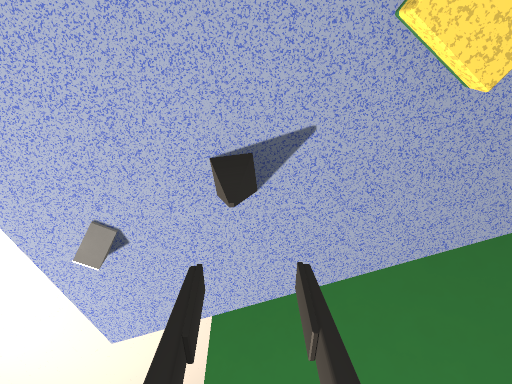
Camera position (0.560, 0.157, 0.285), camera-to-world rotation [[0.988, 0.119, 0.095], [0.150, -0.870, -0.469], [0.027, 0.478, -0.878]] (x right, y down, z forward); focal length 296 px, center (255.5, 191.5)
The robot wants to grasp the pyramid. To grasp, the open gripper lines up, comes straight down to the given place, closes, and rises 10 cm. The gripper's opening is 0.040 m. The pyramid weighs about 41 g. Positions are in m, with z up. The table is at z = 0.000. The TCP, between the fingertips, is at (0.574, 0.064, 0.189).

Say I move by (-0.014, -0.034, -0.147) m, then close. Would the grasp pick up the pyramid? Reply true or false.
true

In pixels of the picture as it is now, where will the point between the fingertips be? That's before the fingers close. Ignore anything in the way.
(228, 185)

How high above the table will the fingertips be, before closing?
0.042 m

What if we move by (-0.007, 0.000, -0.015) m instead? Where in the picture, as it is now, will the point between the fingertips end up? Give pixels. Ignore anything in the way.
(235, 252)

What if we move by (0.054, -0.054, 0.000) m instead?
(334, 358)

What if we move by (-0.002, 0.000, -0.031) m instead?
(245, 233)

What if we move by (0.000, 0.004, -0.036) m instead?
(250, 222)

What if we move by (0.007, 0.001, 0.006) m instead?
(266, 287)

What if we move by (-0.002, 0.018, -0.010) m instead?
(251, 228)

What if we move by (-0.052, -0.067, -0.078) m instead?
(169, 260)

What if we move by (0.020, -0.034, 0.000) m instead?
(280, 330)
